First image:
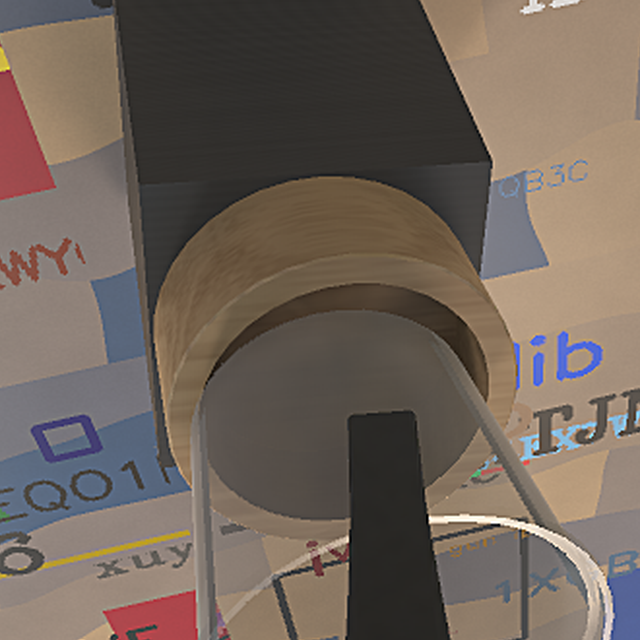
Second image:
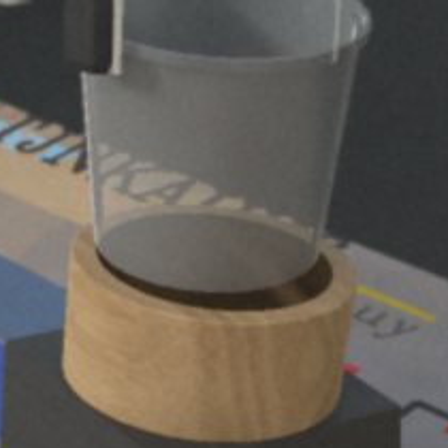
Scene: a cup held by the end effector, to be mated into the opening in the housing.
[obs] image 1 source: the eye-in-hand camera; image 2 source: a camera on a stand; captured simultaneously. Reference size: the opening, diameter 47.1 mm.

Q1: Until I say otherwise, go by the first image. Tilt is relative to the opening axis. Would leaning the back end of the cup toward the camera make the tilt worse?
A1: No

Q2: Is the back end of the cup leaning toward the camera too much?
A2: No

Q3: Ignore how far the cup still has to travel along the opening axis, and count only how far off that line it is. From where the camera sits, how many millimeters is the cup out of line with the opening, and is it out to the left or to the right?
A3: 2.8 mm, to the left

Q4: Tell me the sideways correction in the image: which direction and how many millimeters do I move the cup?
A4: Right, 2.8 mm

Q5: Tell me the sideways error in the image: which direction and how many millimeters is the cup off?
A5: Left, 2.8 mm
